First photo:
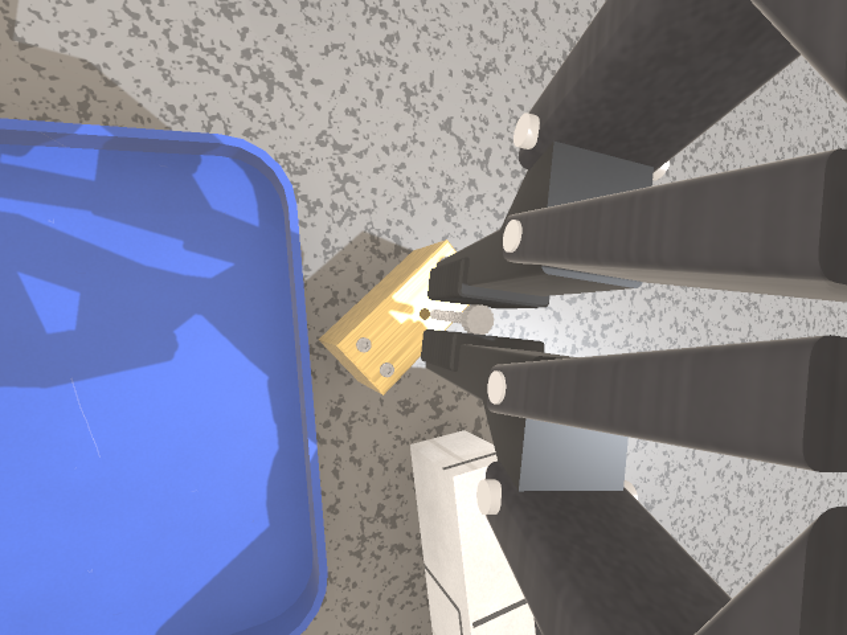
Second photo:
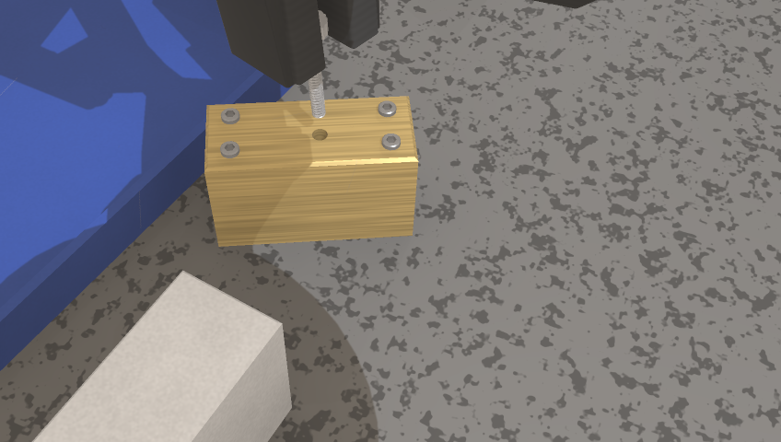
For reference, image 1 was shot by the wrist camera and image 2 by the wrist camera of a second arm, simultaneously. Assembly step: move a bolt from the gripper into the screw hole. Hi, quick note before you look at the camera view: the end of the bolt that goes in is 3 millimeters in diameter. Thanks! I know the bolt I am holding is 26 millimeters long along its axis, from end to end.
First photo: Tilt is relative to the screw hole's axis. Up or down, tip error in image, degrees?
Up 2.4°
